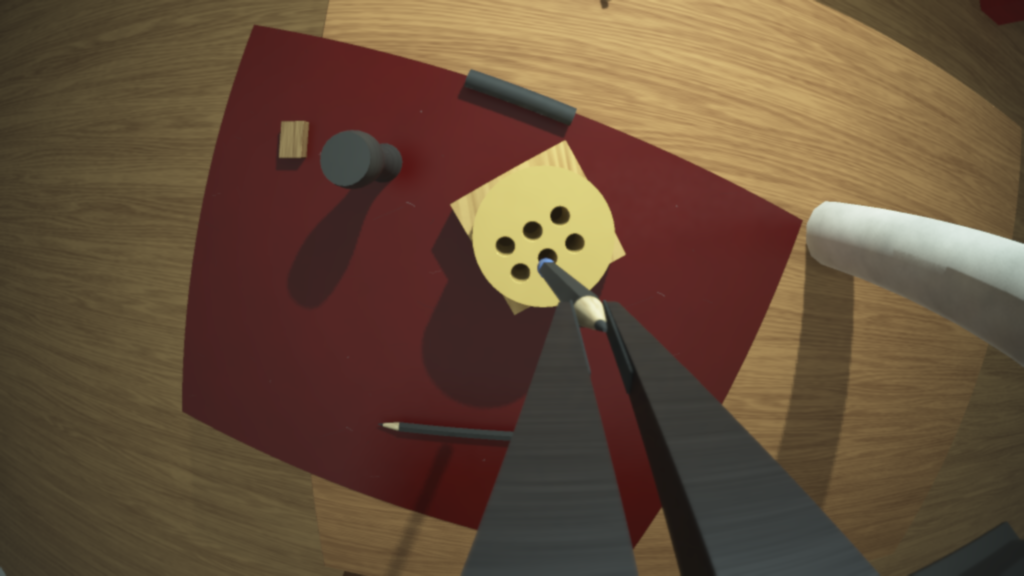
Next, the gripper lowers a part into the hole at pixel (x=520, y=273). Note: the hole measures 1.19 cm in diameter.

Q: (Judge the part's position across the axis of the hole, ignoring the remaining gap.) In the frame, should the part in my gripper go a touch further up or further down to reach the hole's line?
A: down
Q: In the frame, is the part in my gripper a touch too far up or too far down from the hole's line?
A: up
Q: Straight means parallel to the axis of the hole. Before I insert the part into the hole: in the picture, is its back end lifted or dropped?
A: Lifted
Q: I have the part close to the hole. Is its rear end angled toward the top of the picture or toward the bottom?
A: Top
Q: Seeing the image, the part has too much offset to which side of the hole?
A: The right
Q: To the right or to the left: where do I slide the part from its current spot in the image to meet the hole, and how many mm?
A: To the left, 12.0 mm
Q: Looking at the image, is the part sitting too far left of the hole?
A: No
